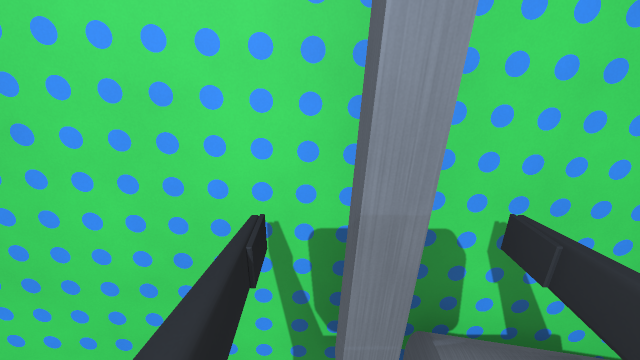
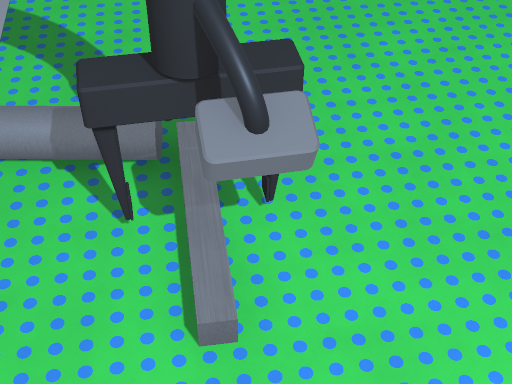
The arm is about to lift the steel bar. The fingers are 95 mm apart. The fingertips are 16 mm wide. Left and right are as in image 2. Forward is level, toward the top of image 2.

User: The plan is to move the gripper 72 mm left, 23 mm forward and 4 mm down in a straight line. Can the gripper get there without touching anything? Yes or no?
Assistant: No
